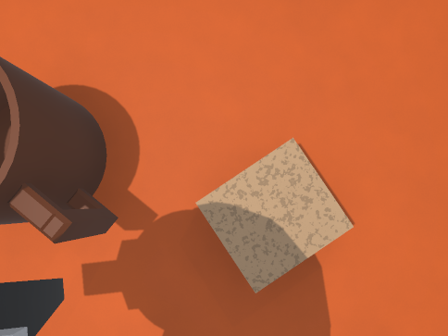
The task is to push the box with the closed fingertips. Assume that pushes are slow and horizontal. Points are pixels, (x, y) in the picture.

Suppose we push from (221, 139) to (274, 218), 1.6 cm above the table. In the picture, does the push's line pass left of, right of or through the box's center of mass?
Through it

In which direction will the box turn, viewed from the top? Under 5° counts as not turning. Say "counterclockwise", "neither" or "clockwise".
neither
